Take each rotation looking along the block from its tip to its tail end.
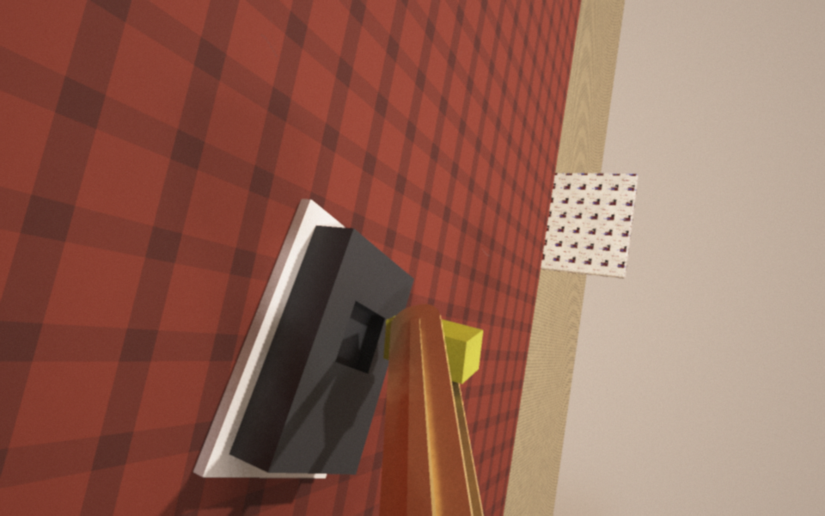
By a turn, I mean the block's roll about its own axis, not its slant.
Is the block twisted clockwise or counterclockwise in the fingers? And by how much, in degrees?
26 degrees counterclockwise

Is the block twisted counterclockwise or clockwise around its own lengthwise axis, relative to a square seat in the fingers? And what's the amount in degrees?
26 degrees counterclockwise
